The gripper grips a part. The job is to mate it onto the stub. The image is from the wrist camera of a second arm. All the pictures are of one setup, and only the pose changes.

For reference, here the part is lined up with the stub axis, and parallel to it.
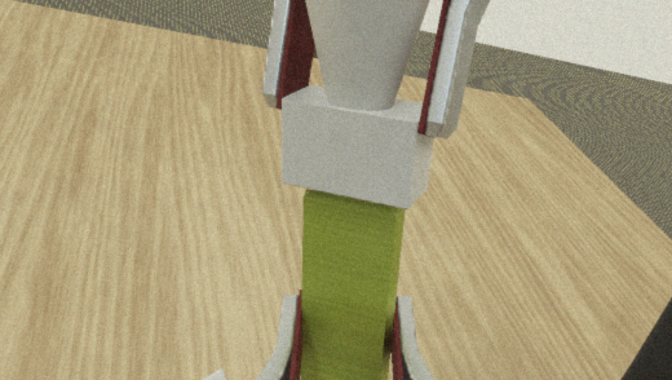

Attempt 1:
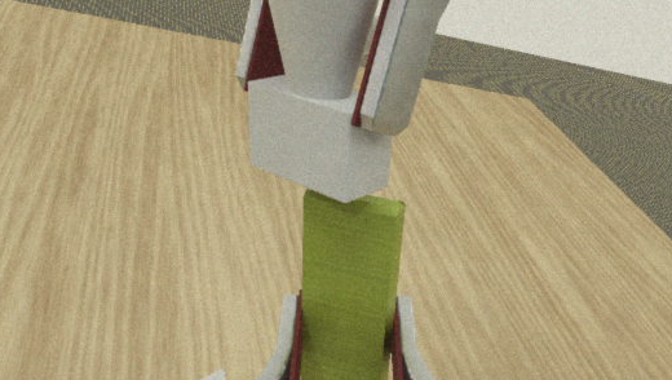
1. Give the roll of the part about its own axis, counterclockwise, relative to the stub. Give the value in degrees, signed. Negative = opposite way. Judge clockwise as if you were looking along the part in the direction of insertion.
-19

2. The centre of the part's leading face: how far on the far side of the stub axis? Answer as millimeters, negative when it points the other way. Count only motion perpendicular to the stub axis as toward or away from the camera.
1

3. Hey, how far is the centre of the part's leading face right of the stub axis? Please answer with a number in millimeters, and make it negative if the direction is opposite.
-7

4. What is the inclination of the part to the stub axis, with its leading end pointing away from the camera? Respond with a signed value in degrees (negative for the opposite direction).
0

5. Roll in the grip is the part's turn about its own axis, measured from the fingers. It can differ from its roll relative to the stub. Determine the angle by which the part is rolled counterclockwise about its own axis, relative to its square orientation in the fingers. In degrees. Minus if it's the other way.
0

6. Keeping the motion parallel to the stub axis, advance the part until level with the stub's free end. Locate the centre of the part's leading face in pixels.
(317, 192)

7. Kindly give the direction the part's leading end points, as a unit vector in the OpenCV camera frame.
[-0.05, 0.85, 0.53]

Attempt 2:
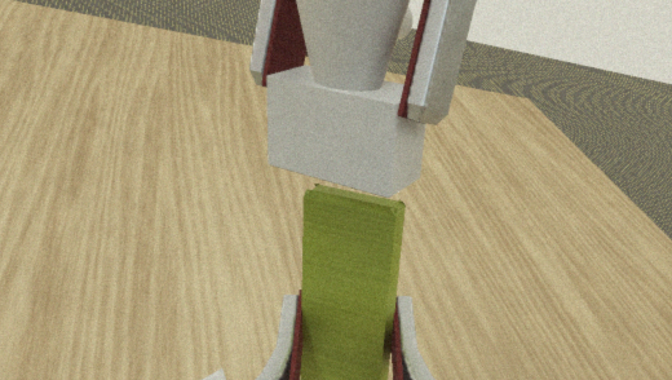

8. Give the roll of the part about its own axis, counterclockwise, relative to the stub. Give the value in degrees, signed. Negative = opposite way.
-9

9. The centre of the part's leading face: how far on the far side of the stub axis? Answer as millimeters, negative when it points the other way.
-4

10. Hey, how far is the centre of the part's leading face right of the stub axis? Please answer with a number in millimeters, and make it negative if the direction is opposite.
-2

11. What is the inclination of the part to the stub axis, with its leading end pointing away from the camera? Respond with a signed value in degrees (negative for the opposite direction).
0

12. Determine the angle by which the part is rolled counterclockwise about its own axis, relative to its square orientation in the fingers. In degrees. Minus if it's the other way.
0

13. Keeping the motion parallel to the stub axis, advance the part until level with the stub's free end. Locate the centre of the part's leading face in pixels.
(341, 204)

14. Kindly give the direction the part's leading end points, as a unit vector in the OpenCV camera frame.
[-0.05, 0.85, 0.53]

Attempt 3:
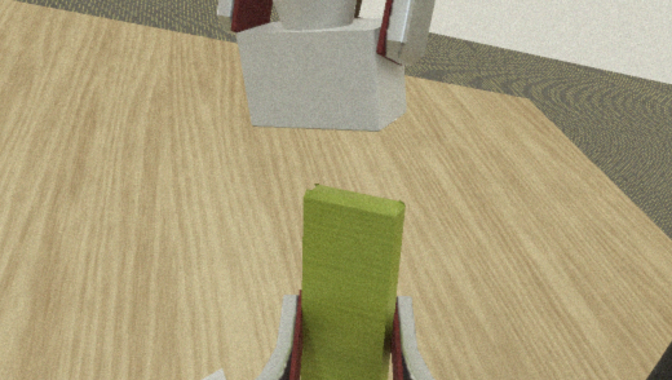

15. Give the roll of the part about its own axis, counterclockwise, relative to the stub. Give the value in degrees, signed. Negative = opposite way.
-3

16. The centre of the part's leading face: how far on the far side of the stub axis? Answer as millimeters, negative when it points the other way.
-1

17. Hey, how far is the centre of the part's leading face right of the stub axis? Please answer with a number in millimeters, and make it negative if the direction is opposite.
-5

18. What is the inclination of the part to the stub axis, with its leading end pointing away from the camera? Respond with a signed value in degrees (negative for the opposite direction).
-2

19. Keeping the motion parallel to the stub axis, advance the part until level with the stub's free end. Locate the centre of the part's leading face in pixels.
(325, 197)

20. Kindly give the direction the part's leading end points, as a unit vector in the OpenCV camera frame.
[0.09, 0.86, 0.50]

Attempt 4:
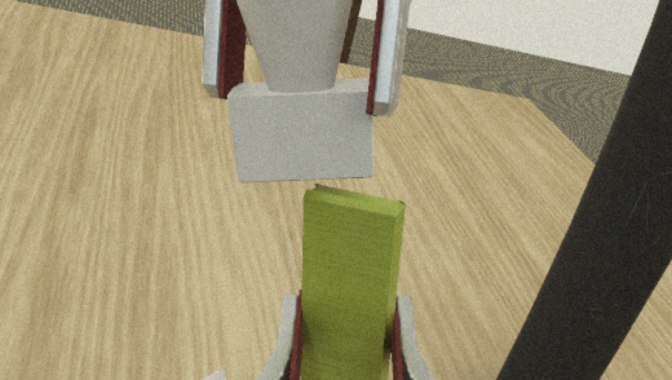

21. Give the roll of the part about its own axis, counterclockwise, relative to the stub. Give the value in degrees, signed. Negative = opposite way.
24

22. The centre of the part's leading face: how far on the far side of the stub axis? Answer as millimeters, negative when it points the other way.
4

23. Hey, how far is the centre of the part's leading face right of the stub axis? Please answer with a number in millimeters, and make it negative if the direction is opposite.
-9

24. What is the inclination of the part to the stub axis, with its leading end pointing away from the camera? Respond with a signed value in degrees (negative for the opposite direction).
-2

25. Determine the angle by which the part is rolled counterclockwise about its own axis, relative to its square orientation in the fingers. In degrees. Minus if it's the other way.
12

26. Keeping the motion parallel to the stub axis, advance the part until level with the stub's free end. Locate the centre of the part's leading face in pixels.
(307, 185)

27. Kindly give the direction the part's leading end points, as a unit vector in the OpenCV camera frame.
[0.03, 0.87, 0.49]

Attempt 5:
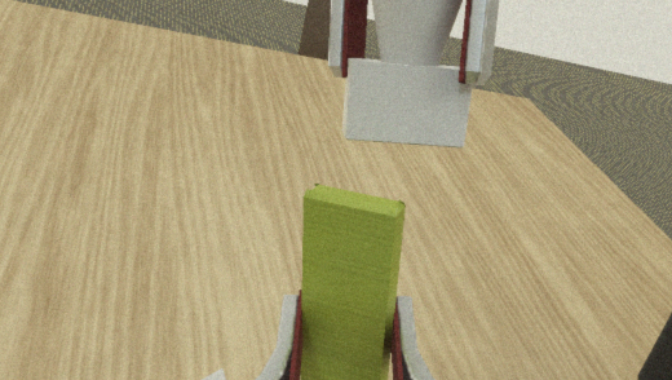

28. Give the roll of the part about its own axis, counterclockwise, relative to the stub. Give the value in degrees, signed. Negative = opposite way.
26

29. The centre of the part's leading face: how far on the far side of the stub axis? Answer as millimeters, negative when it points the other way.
23

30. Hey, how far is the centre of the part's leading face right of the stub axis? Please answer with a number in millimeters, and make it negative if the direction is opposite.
8

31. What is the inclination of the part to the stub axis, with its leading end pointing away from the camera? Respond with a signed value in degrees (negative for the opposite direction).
-9

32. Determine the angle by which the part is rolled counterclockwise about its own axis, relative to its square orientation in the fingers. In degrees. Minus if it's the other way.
27

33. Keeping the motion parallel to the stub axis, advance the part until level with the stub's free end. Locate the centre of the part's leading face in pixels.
(399, 156)

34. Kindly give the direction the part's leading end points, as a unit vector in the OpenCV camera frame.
[-0.08, 0.92, 0.39]

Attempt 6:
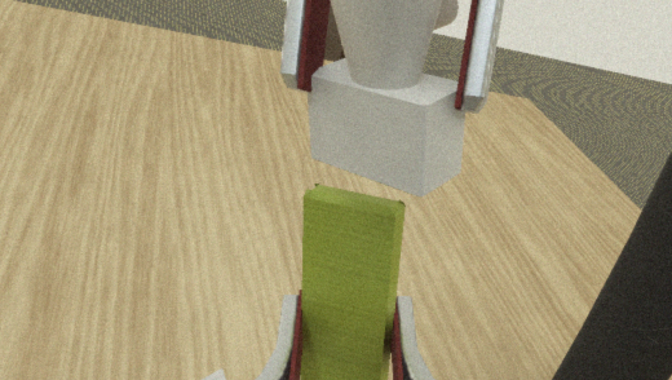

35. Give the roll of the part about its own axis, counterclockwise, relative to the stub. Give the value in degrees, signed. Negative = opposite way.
-18

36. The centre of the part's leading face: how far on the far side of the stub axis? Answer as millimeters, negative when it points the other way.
-4

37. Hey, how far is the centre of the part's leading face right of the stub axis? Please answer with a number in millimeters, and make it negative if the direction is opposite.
5

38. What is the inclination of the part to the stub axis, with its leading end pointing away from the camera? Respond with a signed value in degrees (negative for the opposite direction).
5

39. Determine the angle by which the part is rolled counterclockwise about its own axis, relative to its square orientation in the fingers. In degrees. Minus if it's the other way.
-25

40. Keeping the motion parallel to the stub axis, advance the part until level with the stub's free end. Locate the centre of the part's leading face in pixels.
(380, 205)

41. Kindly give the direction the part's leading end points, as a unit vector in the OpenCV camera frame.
[0.02, 0.80, 0.60]
